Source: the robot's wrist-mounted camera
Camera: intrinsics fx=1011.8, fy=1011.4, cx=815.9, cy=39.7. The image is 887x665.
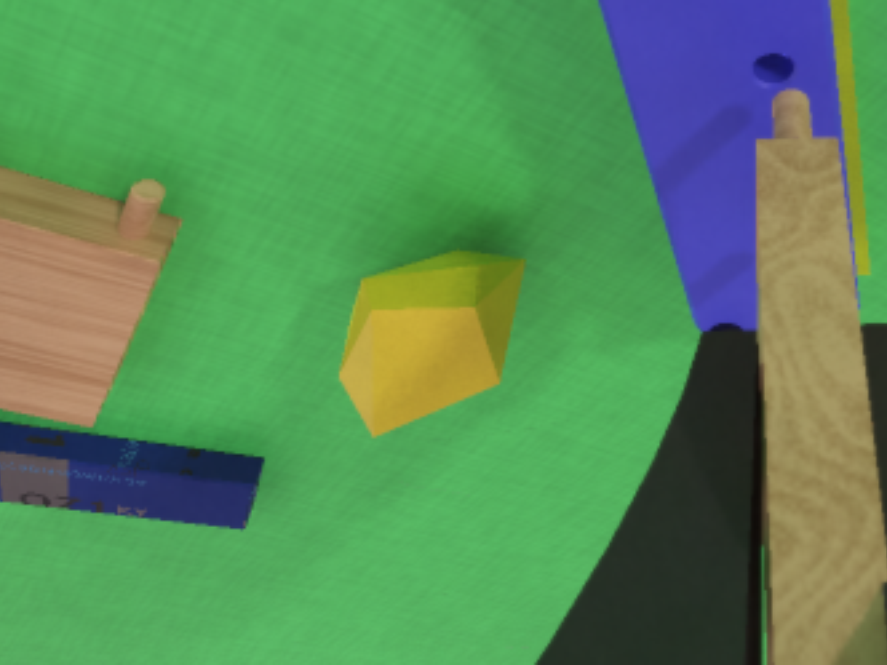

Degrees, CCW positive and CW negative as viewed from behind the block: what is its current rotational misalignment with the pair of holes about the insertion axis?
-7°
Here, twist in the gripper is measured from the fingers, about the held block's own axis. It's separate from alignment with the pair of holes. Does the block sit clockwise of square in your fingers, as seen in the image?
Yes
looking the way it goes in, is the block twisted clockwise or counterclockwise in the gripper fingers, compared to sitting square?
clockwise
